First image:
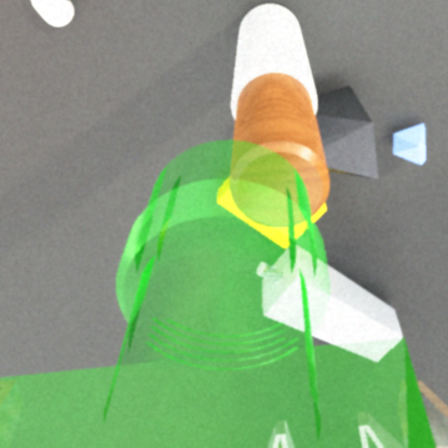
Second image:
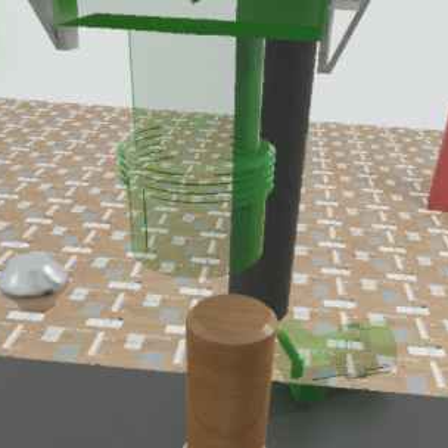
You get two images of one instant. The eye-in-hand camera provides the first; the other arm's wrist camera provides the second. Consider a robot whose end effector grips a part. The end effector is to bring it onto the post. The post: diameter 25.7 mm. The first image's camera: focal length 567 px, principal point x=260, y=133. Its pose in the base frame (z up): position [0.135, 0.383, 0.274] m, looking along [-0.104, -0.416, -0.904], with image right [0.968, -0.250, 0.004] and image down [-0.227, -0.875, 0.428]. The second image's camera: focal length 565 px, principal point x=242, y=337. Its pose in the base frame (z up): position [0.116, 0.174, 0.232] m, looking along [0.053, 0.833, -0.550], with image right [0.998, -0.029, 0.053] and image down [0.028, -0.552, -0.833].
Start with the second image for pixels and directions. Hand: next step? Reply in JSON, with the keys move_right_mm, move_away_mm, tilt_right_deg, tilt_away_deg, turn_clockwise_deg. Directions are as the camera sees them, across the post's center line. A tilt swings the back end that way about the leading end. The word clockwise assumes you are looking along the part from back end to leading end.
{"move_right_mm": 10.1, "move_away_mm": -7.4, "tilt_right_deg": 1, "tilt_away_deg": 1, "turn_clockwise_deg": 0}
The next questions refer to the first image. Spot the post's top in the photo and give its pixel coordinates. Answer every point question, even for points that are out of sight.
x=279, y=190
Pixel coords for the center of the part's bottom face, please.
x=230, y=209
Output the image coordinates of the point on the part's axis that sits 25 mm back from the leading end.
x=224, y=286
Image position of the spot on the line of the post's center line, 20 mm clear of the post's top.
x=282, y=237
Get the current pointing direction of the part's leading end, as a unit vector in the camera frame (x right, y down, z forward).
[0.00, -0.45, 0.89]
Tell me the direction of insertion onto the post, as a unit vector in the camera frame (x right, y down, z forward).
[0.00, -0.43, 0.90]
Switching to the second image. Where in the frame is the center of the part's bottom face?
x=197, y=247
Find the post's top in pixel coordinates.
x=232, y=312
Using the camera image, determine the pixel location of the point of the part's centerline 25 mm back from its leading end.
x=197, y=156
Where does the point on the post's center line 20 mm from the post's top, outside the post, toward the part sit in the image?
x=235, y=246
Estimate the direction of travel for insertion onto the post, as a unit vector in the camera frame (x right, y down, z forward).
[-0.05, 0.83, 0.55]
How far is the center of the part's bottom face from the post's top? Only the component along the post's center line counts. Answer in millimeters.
15.9 mm
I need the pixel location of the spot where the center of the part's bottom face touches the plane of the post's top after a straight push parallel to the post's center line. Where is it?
x=196, y=298
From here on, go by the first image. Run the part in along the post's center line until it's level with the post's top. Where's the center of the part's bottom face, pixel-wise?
x=233, y=174
